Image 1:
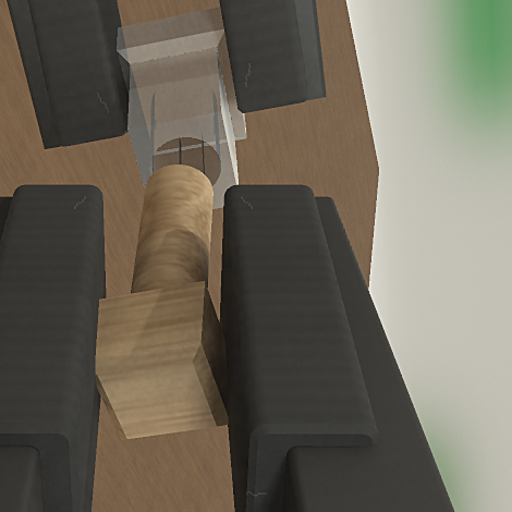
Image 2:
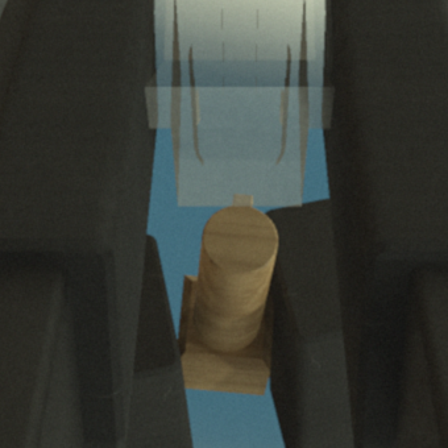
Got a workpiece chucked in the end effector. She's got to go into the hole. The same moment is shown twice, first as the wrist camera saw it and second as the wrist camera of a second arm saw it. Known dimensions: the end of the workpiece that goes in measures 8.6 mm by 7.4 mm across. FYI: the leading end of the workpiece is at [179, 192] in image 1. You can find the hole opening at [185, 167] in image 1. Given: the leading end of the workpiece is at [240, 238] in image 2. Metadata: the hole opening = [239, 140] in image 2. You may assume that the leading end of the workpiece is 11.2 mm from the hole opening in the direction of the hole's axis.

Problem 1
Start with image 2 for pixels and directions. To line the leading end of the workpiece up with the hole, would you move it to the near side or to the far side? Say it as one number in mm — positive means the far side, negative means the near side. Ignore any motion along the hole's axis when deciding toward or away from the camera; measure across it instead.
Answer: 4.6
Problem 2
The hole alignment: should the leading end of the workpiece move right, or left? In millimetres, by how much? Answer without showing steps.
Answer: 0.0 mm
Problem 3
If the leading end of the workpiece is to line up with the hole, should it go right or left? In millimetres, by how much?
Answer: 0.0 mm
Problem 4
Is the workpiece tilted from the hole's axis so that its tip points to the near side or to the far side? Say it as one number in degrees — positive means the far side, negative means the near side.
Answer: 0
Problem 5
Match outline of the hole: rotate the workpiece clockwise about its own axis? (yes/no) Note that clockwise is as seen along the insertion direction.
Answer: Yes
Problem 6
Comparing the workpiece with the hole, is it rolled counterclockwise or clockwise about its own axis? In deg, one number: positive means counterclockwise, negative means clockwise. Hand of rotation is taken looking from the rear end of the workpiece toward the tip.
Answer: 4
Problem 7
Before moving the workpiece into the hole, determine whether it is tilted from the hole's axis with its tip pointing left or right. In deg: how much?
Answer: 4° right
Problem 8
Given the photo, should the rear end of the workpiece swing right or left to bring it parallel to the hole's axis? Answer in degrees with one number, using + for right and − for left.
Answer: 4
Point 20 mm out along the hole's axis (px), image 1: [188, 275]
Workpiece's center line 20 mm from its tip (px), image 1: [166, 317]
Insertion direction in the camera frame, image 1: [0.01, -0.67, 0.75]
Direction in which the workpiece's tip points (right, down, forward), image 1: [0.08, -0.68, 0.73]
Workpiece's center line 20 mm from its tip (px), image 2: [227, 316]
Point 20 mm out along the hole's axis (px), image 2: [239, 234]
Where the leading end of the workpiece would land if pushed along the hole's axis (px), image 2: [240, 185]
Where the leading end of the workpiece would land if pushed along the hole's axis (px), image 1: [178, 135]
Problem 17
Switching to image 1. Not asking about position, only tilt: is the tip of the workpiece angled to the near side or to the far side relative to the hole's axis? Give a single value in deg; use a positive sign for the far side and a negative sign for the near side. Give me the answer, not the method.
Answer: -1
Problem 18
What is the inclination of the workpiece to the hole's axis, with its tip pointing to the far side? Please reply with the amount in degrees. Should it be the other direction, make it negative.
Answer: -1
